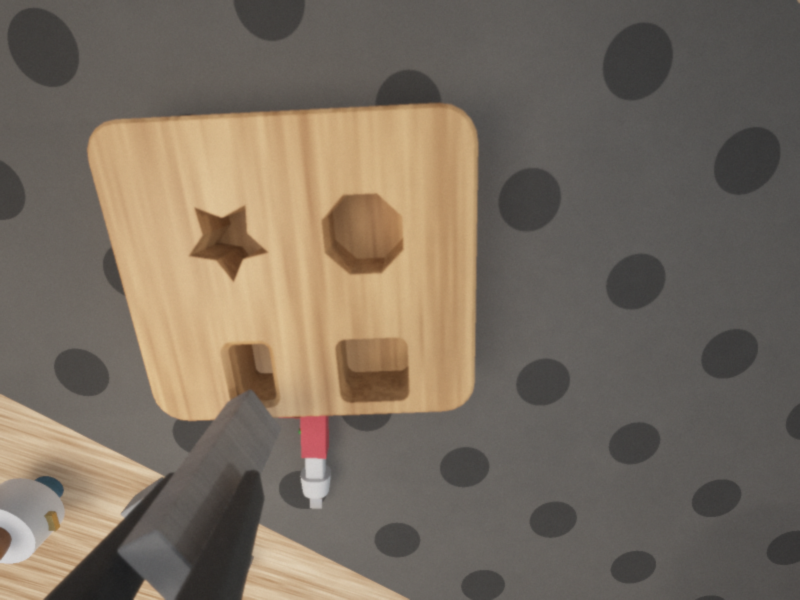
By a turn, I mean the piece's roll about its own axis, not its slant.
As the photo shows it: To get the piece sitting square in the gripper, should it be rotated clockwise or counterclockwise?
Clockwise

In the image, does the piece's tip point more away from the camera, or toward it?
Away

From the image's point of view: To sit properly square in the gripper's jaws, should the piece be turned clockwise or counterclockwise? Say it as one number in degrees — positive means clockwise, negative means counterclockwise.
27

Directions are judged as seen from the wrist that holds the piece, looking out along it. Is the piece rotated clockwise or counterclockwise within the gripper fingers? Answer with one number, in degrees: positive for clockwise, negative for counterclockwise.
-27
